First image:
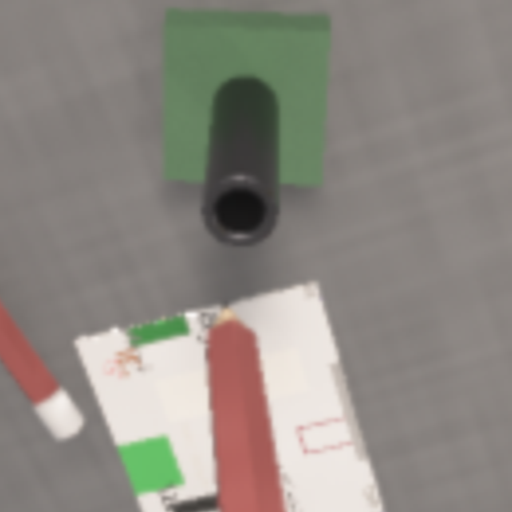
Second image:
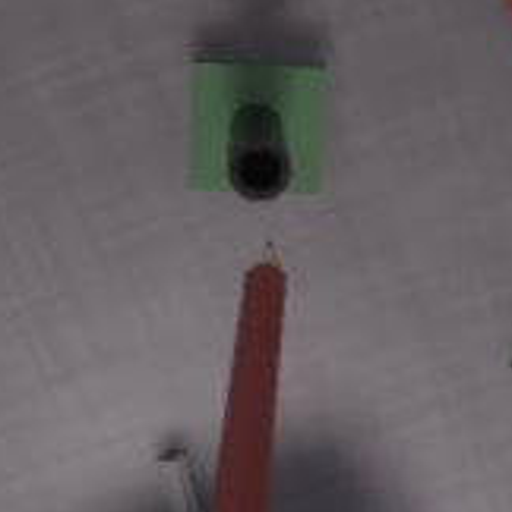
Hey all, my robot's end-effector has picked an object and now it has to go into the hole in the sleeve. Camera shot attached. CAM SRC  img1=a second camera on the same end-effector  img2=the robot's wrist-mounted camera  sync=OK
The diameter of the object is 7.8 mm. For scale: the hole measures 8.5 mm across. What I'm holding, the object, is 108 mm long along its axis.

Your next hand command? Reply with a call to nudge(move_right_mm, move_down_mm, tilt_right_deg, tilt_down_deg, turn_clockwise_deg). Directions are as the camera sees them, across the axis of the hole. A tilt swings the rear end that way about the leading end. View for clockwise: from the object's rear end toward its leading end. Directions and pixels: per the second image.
nudge(-1.1, -3.9, 4, -10, 0)
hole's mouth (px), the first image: (240, 213)
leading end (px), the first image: (226, 307)
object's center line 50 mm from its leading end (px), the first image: (243, 446)
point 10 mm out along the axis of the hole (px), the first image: (238, 239)
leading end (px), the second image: (270, 242)
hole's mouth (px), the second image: (259, 171)
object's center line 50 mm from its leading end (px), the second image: (252, 394)
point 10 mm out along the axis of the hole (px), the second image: (260, 182)
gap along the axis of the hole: 40.3 mm
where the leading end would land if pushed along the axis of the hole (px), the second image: (265, 189)
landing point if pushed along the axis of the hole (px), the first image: (232, 192)
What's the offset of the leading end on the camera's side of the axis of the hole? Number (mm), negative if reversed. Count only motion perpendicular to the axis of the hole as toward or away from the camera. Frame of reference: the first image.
3.8
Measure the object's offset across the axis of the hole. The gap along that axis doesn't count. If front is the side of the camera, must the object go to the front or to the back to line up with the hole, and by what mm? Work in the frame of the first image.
To the back, 3.8 mm.
